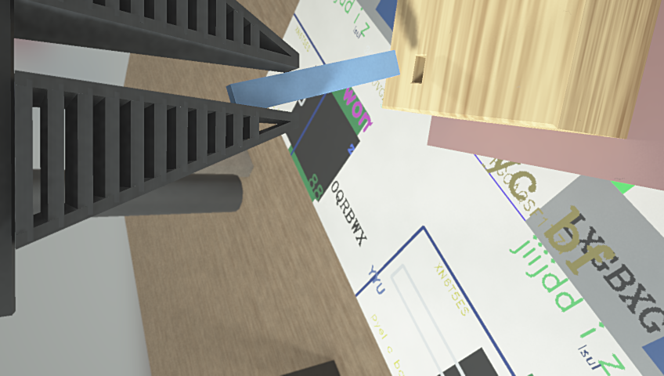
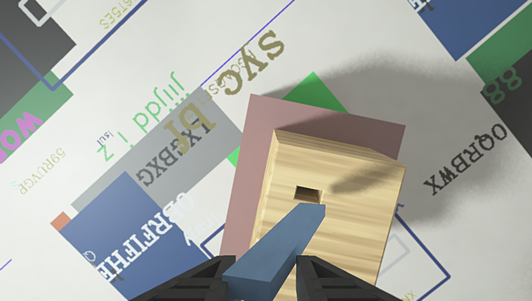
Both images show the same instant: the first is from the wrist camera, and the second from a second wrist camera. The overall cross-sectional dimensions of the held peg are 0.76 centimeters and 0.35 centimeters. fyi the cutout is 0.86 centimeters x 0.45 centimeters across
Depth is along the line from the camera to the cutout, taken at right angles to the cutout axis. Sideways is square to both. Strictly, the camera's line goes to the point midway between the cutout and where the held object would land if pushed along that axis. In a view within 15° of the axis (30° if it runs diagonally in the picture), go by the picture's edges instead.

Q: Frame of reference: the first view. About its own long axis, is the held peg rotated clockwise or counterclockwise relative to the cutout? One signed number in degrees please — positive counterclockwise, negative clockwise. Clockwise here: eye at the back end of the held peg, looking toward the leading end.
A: 12
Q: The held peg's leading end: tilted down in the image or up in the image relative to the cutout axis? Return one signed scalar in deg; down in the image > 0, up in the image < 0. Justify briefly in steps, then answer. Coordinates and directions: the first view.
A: Leading end at (393, 63)
50 mm back along its center line: (247, 96)
If it were straight, that would be at (244, 29)
The difference has a component of 65.4 px down in the image
At about 4.14 px/mm, that's 65.4 / 4.14 = 15.8 mm
Its back end leans asin(15.8 / 50) = 18° that way, so its leading end points up in the image
Answer: -18
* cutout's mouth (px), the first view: (418, 68)
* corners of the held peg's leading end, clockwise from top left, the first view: (387, 52), (394, 49), (400, 74), (393, 76)
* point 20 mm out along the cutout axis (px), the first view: (372, 58)
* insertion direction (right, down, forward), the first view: [0.81, 0.00, 0.59]
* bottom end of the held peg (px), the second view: (312, 209)
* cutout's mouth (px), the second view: (308, 195)
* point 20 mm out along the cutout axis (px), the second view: (317, 214)
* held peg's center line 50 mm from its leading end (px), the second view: (254, 278)
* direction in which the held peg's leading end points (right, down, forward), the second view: [0.31, -0.06, 0.95]
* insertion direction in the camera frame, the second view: [0.00, -0.14, 0.99]
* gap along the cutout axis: 11.9 mm
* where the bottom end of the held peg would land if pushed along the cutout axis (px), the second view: (307, 198)
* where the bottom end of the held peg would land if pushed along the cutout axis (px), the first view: (420, 69)
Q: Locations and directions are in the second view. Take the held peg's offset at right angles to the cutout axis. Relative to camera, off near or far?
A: Far
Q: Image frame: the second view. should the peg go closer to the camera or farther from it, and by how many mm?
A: closer to the camera, 0.8 mm
